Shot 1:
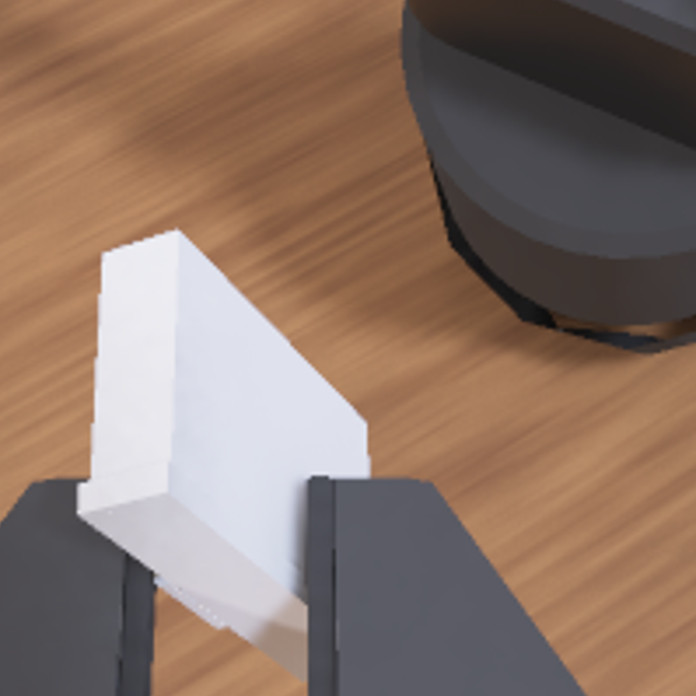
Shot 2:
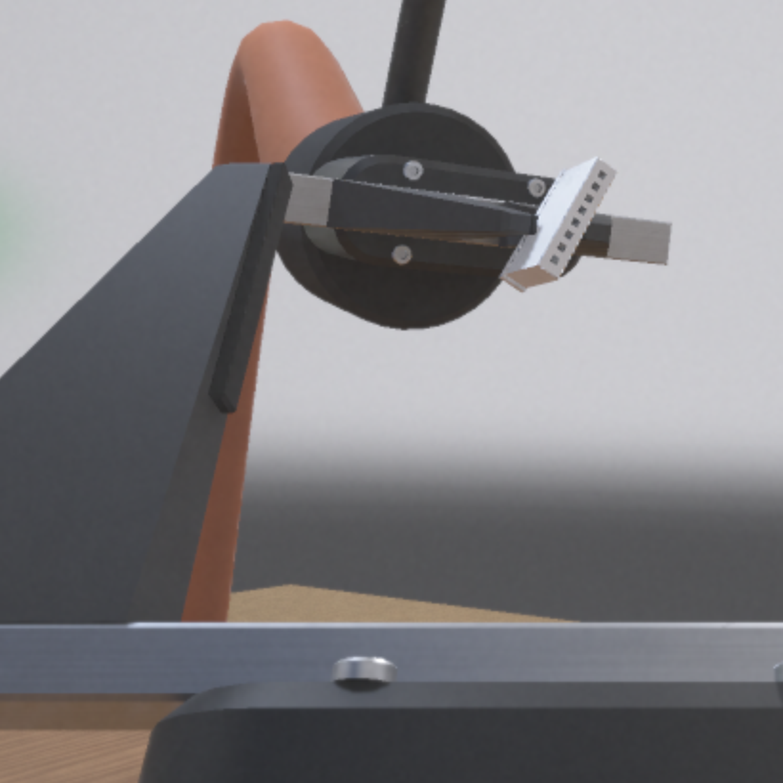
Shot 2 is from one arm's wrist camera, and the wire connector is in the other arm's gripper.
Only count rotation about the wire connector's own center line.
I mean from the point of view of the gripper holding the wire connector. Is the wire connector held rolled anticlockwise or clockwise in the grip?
Anticlockwise
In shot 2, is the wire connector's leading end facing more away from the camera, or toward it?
Toward
